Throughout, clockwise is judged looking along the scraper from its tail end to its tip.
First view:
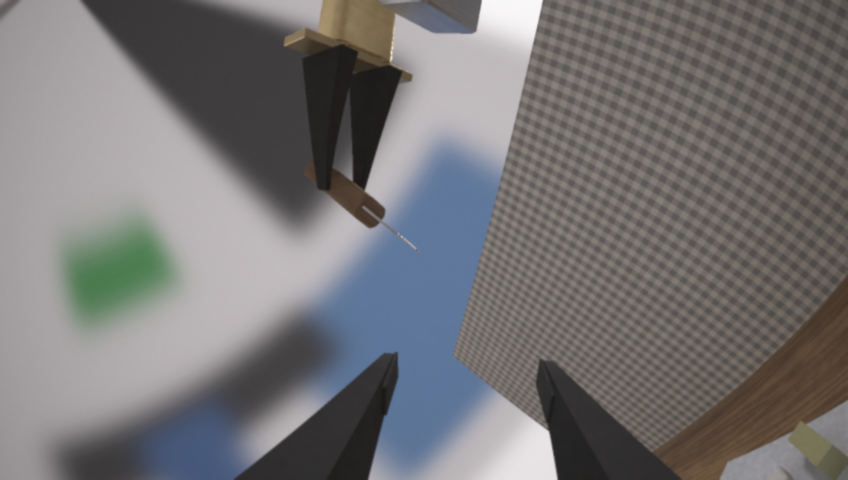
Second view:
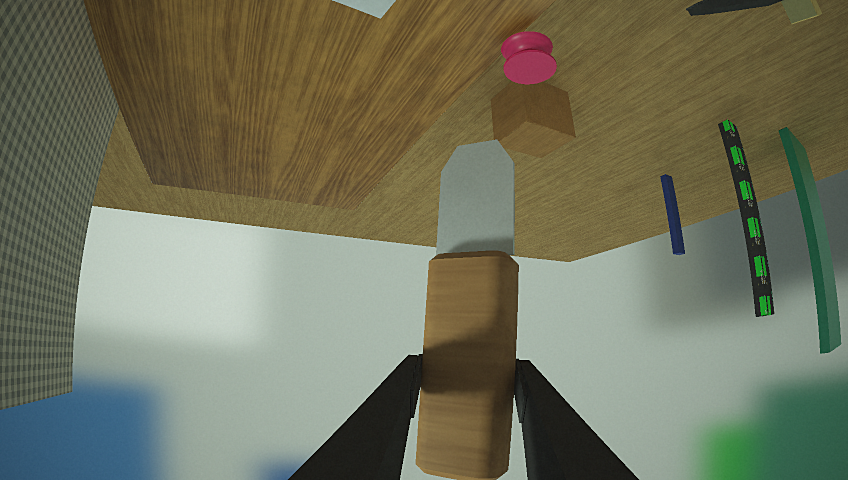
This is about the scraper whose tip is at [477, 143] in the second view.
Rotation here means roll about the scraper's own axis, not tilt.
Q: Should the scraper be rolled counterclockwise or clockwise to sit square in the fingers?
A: clockwise
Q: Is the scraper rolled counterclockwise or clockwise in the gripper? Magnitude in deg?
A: 24° counterclockwise
